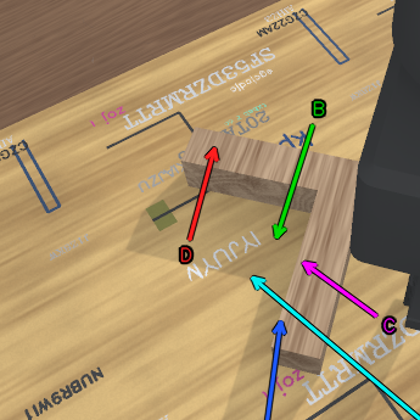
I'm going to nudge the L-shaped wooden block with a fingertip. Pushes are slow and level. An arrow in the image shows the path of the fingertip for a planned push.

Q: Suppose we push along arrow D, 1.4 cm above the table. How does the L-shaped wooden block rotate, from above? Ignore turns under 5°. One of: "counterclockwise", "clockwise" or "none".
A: clockwise
